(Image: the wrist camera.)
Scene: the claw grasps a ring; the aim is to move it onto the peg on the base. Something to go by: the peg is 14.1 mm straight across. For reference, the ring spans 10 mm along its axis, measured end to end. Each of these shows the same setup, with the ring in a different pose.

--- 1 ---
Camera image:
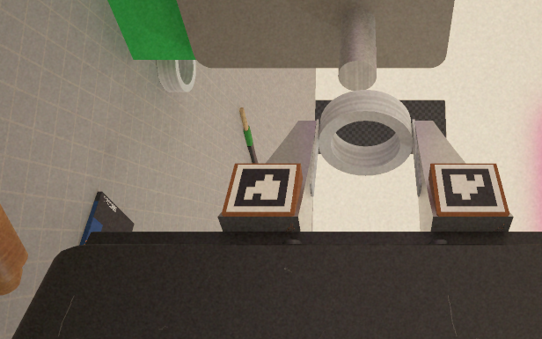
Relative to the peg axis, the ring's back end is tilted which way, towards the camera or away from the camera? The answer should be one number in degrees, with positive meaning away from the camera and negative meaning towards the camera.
0
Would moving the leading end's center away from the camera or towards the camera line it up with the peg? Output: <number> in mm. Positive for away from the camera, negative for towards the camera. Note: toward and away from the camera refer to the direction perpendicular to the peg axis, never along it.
-1.2
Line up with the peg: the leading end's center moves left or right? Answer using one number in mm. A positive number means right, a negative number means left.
-3.0
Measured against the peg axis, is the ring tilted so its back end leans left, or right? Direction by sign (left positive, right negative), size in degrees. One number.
0
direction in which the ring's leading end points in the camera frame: [0.00, -0.73, 0.69]

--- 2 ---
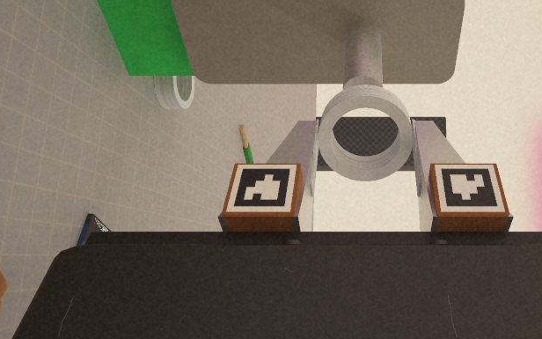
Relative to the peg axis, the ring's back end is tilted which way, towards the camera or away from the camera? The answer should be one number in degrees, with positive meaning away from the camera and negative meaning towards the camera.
-18
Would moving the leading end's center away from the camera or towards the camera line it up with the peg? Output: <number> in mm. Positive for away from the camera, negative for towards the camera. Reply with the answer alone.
-4.2
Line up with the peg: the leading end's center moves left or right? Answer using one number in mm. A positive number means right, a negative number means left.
-0.9
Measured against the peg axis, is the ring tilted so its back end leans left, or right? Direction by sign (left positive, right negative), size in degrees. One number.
0
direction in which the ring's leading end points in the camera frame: [0.00, -0.45, 0.89]

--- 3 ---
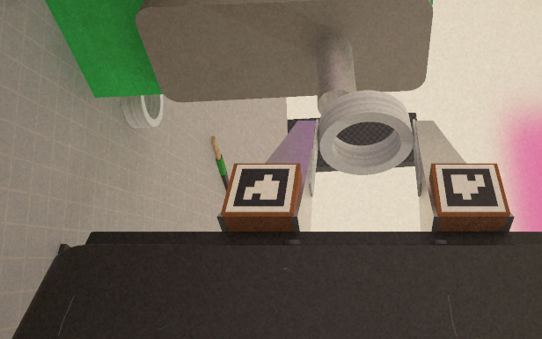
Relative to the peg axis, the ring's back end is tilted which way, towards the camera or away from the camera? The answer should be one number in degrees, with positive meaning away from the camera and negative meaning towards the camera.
3
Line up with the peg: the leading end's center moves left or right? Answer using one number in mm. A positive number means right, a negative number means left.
-8.5
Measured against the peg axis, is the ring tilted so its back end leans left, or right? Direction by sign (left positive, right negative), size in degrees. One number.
0
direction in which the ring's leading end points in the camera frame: [-0.09, -0.74, 0.66]

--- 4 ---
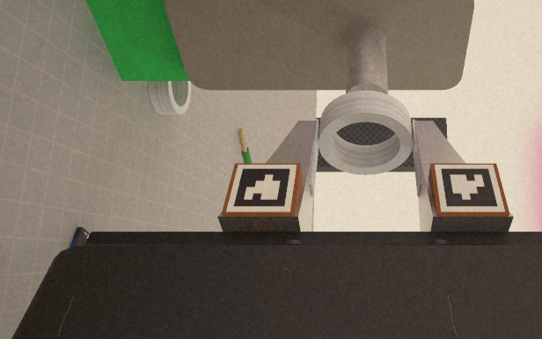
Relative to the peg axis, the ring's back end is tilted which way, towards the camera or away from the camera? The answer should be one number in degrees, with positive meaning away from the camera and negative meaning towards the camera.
4
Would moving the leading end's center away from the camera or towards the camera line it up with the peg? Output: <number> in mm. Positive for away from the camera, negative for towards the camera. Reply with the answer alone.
-7.2
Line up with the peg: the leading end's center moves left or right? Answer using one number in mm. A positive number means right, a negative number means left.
0.5
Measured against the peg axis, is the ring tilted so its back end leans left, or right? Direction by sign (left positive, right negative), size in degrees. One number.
0
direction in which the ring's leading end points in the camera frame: [0.00, -0.75, 0.66]

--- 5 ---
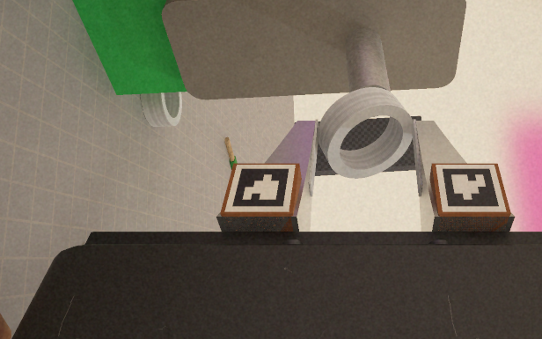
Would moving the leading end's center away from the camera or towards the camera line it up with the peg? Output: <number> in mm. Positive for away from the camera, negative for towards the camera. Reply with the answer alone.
-4.0
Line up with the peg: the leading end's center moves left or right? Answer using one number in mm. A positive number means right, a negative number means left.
4.6
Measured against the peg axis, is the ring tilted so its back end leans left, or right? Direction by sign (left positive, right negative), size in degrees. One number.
-19
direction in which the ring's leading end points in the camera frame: [-0.40, -0.63, 0.67]

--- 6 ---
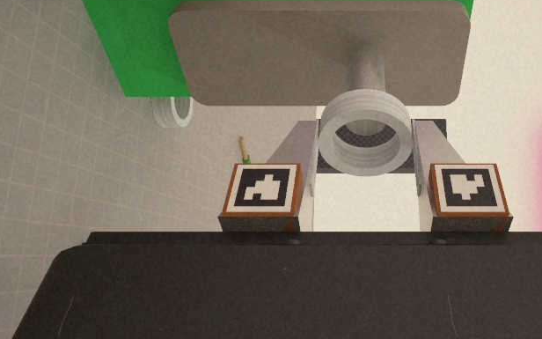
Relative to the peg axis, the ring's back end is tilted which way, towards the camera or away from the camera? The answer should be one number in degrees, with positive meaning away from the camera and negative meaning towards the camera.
0
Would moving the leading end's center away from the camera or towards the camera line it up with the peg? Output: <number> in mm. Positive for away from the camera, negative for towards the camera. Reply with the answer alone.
0.0
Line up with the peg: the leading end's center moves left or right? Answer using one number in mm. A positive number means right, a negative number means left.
0.0
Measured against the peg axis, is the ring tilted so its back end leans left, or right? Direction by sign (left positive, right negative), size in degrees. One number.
0
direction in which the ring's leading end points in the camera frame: [0.00, -0.70, 0.71]
